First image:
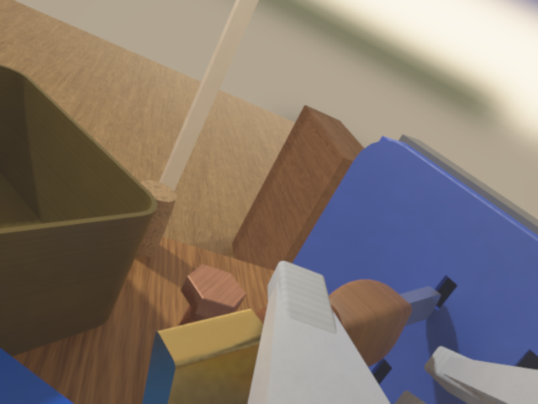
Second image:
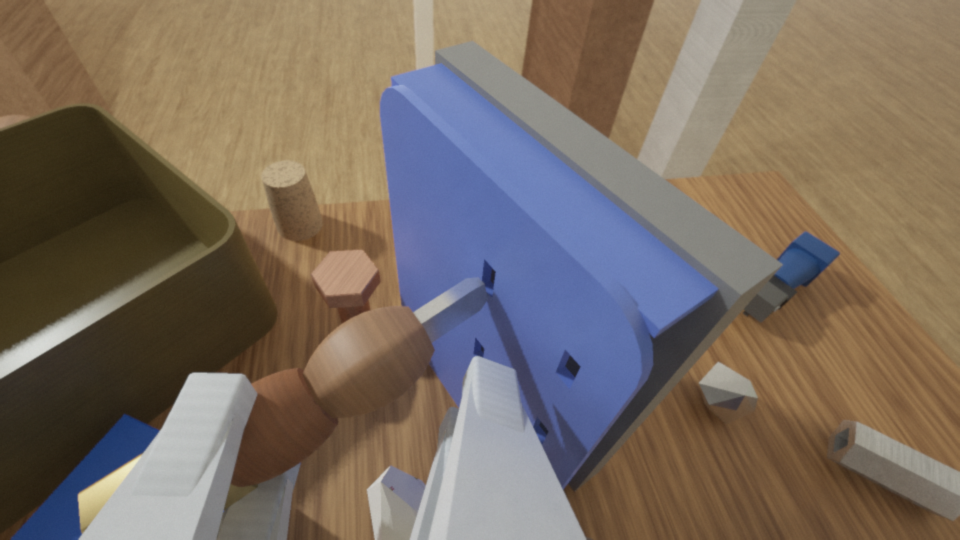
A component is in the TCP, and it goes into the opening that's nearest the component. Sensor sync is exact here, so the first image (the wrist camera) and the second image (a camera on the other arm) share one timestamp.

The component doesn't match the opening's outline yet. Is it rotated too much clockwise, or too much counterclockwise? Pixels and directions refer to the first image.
It's rotated too much counterclockwise.
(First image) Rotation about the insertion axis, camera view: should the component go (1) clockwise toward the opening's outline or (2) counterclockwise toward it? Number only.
1
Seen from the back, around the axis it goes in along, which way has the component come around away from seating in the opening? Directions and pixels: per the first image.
Counterclockwise
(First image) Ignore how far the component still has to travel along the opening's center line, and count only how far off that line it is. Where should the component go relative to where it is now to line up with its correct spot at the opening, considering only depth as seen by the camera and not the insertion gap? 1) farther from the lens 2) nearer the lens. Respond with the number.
2
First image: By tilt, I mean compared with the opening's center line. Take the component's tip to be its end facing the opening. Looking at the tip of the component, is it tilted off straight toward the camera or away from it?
Toward
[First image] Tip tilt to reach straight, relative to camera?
8° away from the camera.
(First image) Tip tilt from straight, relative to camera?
8° toward the camera.
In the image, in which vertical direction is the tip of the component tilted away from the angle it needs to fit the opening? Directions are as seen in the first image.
Up
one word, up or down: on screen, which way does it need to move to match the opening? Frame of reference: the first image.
up
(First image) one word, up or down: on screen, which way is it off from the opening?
down
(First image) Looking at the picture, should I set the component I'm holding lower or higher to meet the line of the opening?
higher
